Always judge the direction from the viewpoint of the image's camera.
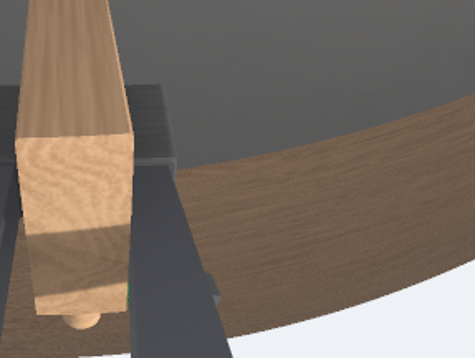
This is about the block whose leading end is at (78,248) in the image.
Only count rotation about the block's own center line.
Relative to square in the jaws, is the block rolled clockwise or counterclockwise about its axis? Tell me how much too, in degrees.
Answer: 4 degrees counterclockwise
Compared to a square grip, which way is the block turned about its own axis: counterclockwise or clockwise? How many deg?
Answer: 4 degrees counterclockwise
